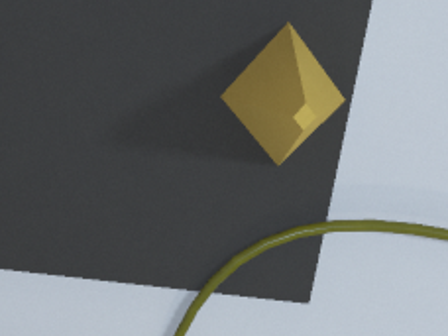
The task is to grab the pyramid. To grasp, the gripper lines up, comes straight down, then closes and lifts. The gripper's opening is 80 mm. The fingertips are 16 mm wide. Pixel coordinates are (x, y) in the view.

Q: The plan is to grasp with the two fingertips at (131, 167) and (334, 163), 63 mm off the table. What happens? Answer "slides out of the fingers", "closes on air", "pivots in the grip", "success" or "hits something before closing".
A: closes on air
